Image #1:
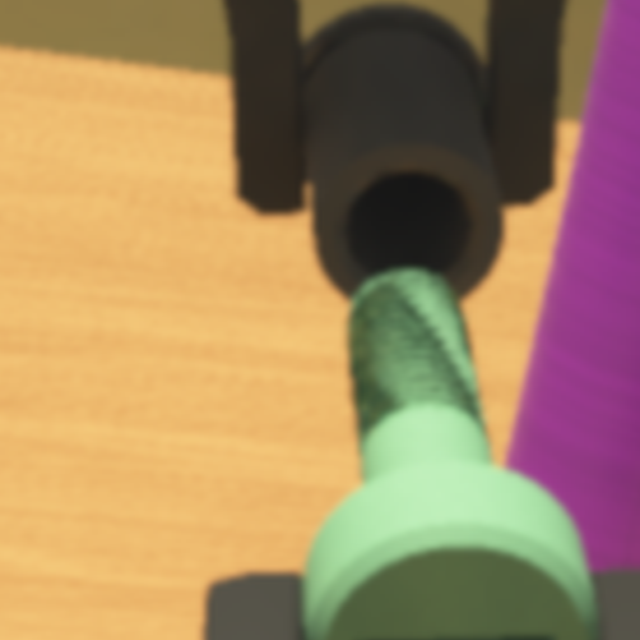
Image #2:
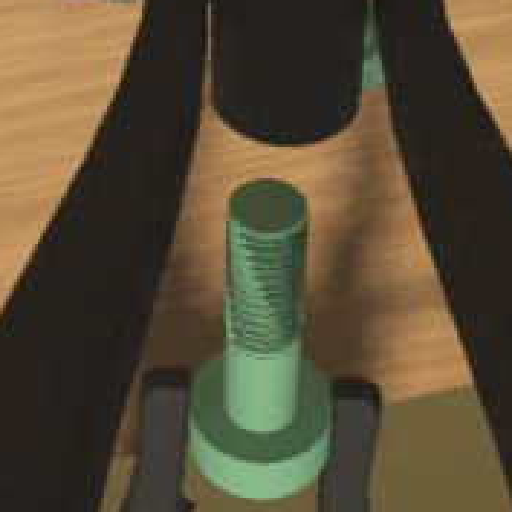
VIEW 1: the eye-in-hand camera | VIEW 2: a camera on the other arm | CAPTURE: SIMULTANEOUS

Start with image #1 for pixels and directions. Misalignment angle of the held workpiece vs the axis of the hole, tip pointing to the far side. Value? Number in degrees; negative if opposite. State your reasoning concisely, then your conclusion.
If it were straight, the held workpiece would be seen about 29° from end-on
It's seen about 29° from end-on
Its back end leans 29 - 29 = 0°
So: 0
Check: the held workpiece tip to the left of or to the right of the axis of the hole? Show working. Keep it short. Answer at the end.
Tip at (405, 323), hole at (408, 233)
Gap along the axis ≈ 17.1 mm
Pushed straight in, it lands at (391, 230)
Its miss has a component of 17.2 px left
Scale that way ≈ 11.57 px/mm
Offset = 17.2 / 11.57 = 1.5 mm
So: left
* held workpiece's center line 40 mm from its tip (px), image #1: (448, 610)
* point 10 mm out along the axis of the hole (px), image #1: (417, 286)
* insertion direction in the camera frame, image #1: [-0.03, -0.54, 0.84]
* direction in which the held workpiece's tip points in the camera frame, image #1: [-0.03, -0.54, 0.84]
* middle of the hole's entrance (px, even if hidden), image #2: (285, 95)
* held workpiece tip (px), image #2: (267, 205)
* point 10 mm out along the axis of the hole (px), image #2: (282, 159)
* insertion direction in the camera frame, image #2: [0.00, -0.84, -0.54]
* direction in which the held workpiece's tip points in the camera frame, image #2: [0.00, -0.84, -0.54]
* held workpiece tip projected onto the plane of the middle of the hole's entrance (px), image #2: (271, 96)
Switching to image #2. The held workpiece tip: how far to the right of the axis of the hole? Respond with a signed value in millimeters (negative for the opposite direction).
-1.5
